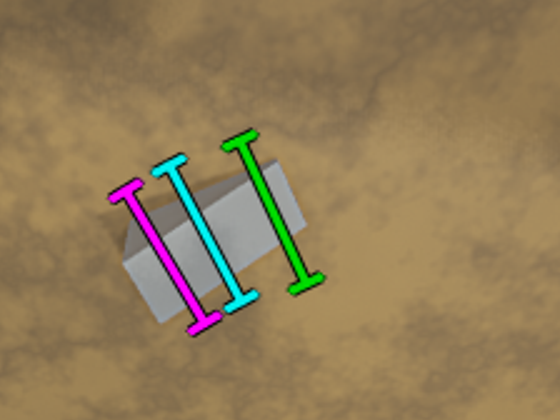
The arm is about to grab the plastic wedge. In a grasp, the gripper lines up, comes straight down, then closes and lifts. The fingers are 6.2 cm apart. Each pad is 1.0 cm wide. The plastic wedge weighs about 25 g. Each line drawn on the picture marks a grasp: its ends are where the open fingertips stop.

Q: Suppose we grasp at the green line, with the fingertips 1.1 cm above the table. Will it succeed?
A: No
